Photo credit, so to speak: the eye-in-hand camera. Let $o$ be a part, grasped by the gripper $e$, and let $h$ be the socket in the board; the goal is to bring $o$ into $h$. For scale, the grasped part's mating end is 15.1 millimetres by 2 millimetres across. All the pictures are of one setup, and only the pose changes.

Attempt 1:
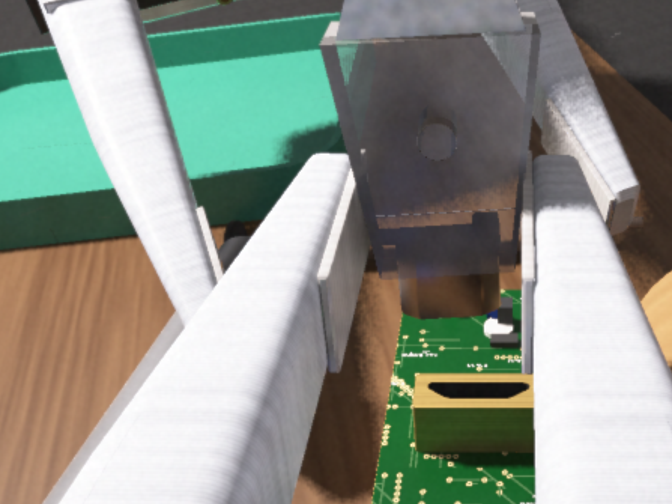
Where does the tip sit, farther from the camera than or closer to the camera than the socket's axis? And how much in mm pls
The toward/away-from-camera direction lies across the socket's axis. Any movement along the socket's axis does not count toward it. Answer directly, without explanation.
4.2 mm closer
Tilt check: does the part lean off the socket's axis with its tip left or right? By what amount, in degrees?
1.8° right

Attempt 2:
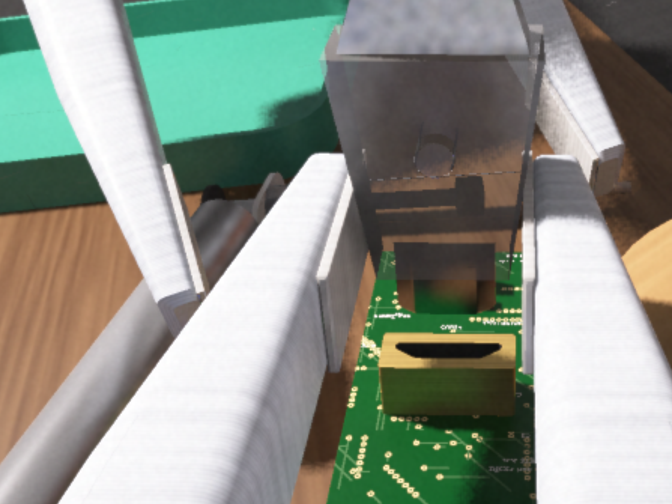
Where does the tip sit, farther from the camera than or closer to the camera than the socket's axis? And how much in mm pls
0.0 mm
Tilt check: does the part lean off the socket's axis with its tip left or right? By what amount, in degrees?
0.0°

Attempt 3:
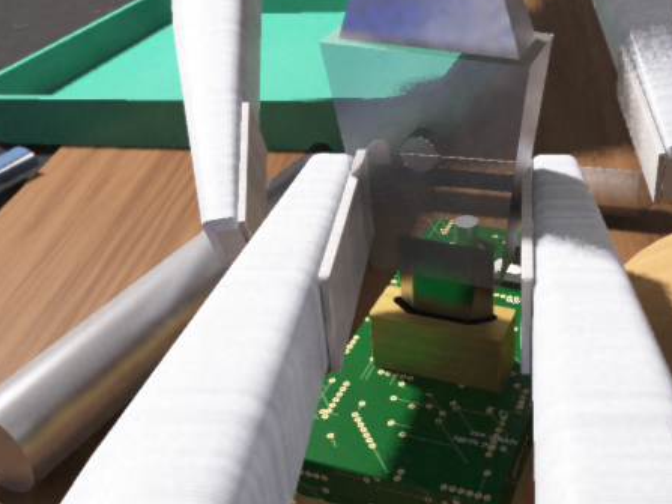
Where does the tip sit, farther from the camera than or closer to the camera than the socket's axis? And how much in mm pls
0.1 mm closer
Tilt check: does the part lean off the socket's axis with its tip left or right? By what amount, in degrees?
0.0°

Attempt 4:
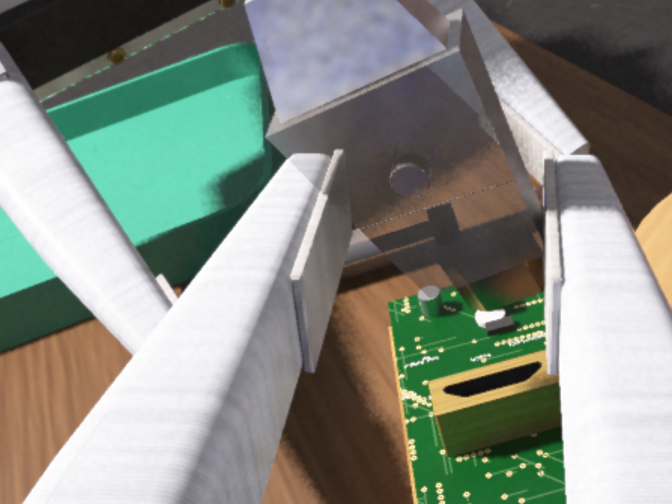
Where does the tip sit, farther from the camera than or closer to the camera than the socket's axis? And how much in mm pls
1.7 mm closer
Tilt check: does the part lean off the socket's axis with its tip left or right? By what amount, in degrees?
17.2° right

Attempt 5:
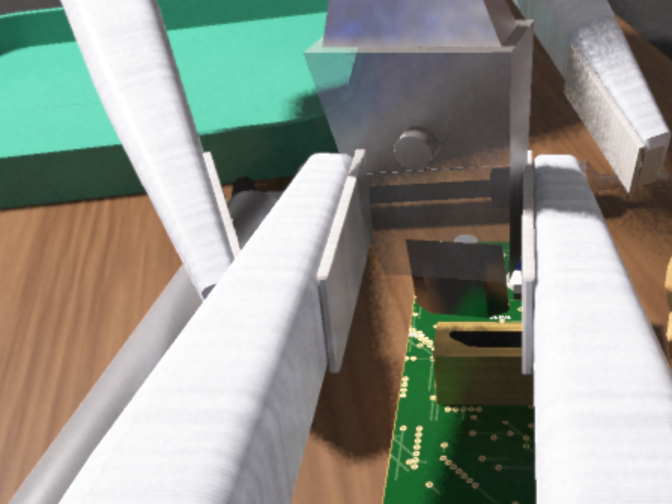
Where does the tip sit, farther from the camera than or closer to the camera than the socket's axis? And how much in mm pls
0.6 mm farther
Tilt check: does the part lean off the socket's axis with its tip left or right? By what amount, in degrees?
5.7° right

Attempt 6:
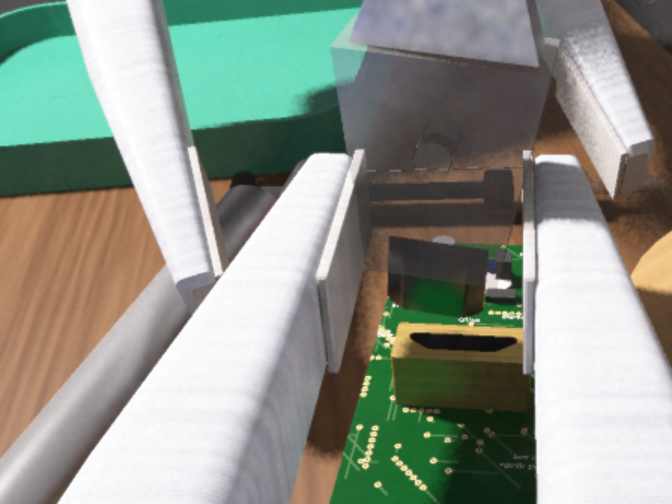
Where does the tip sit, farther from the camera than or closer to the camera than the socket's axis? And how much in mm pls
2.0 mm farther
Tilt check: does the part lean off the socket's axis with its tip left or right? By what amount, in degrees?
4.8° left

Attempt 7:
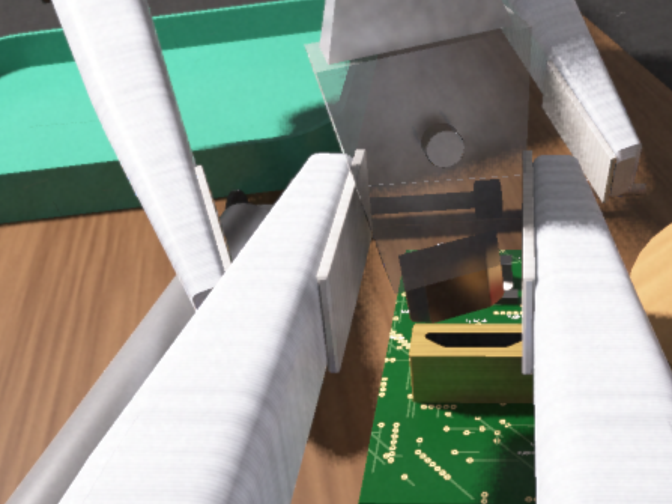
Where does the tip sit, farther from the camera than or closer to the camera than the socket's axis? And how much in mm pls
6.0 mm closer
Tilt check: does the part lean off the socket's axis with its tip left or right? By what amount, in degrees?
5.5° right

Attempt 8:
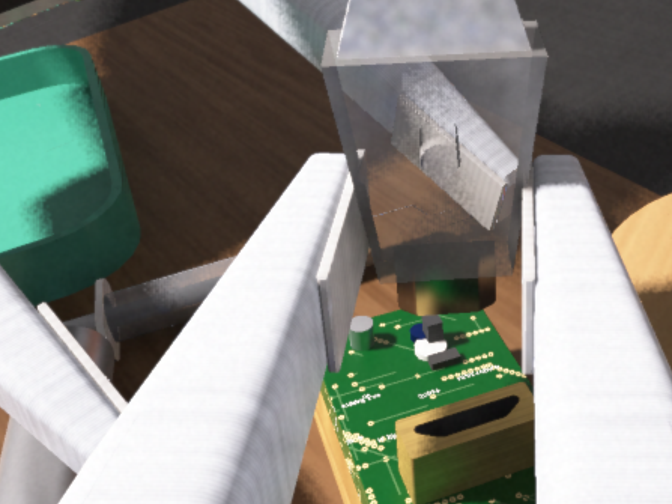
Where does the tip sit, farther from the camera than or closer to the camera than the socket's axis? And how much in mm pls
11.0 mm farther
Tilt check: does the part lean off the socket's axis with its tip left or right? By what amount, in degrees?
0.5° right
